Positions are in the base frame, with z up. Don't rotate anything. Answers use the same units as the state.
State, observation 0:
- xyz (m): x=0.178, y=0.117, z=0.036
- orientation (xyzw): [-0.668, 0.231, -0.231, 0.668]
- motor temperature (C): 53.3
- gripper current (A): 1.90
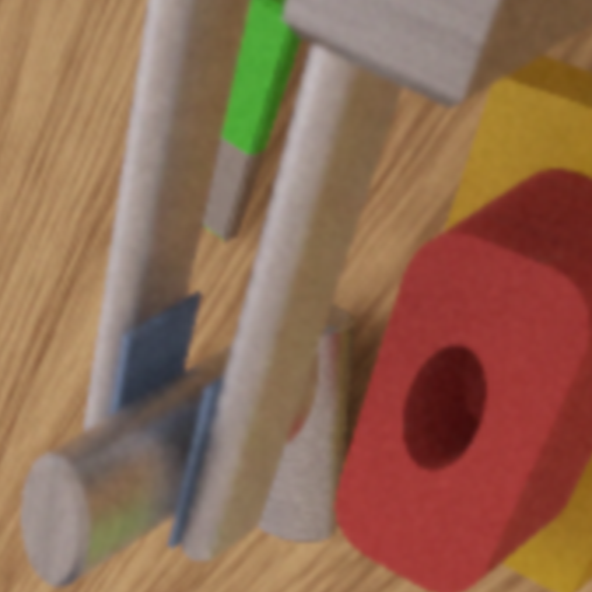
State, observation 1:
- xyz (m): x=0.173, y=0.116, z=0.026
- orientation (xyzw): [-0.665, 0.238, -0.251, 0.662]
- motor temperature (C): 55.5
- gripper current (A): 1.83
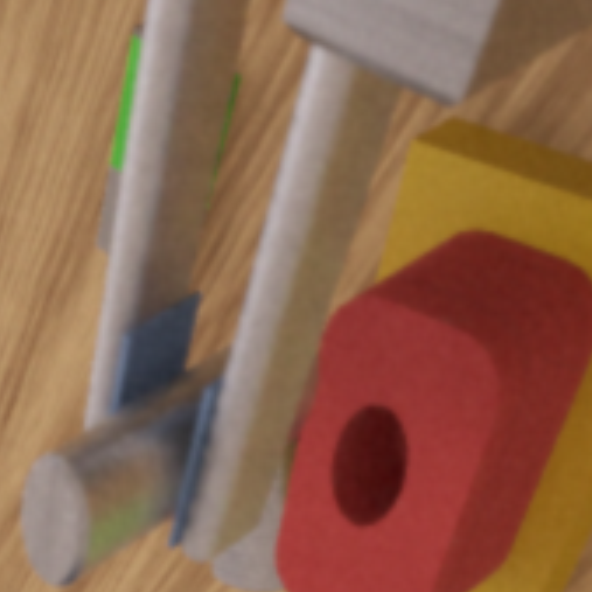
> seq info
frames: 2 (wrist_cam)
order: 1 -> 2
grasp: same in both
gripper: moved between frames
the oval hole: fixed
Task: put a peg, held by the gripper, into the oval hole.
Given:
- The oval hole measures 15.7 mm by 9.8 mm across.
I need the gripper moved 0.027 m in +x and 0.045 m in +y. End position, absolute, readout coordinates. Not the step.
x=0.200, y=0.161, z=0.026

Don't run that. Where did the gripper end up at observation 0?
x=0.178, y=0.117, z=0.036
